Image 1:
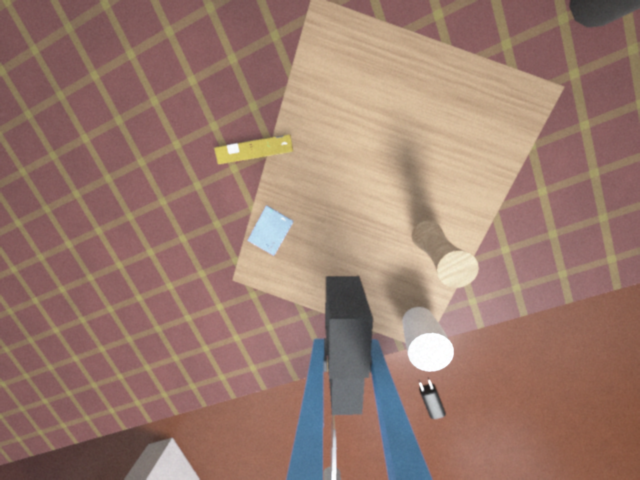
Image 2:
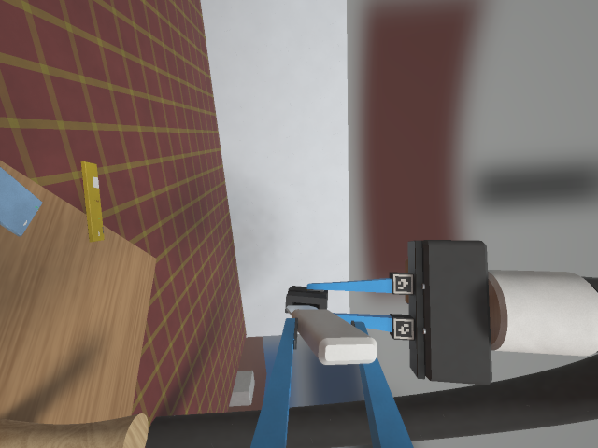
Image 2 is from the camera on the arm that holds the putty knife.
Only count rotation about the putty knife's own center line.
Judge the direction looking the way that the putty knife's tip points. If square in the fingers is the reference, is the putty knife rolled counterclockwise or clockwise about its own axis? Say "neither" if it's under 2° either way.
neither

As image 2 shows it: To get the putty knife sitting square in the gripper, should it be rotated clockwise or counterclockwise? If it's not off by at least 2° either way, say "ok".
ok
